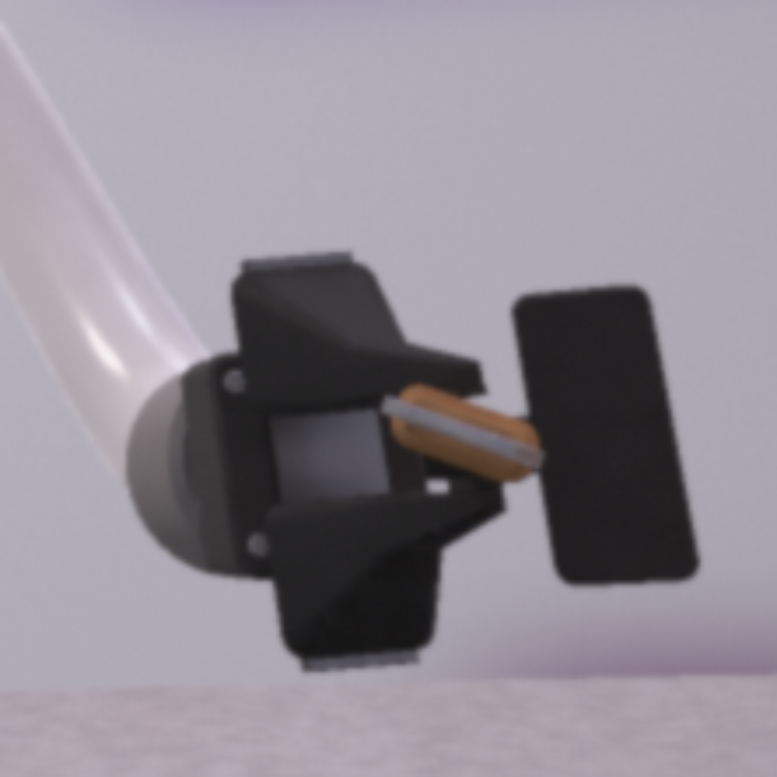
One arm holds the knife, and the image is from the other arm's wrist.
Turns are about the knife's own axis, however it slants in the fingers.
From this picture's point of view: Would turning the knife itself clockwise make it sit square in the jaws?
no
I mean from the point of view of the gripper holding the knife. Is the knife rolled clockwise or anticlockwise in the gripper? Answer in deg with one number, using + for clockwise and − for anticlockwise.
-26
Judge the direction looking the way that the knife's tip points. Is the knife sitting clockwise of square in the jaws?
no
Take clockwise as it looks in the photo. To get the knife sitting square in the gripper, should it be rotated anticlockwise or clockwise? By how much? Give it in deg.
anticlockwise, 26°
